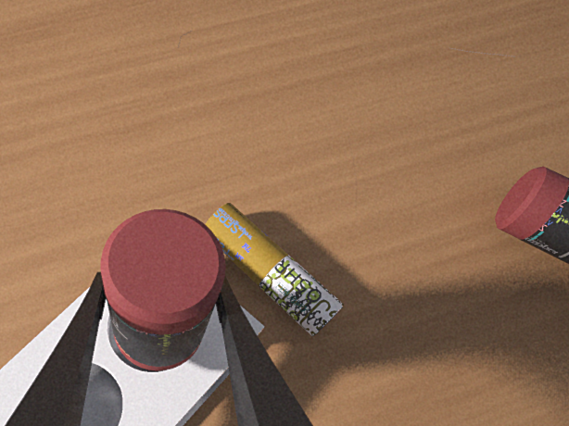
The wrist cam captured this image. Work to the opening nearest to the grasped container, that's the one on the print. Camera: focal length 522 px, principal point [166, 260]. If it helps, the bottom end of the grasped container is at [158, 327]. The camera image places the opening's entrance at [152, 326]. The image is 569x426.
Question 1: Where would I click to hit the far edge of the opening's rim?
[152, 284]

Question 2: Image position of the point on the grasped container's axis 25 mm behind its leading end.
[160, 303]

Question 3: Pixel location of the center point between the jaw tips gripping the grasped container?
[161, 280]

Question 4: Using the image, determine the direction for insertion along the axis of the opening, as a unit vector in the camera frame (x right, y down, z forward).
[-0.02, 0.39, 0.92]

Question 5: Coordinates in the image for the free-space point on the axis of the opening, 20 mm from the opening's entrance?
[152, 310]

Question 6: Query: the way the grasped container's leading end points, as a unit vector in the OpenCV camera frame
[-0.04, 0.40, 0.91]

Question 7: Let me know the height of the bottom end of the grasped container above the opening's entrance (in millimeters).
9.6 mm

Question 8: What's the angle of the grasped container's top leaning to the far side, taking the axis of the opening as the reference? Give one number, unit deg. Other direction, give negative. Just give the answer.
1

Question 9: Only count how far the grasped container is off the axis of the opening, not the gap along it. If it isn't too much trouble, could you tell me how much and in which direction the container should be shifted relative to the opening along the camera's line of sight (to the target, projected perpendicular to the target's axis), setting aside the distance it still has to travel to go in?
2.8 mm away from the camera

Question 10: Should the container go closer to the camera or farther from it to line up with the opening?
Farther

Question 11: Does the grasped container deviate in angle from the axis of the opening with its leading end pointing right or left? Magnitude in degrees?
left, 1°

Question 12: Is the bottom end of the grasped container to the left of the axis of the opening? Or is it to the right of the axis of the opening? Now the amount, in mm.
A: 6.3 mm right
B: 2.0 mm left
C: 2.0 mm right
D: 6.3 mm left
C

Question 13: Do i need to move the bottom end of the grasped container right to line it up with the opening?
no
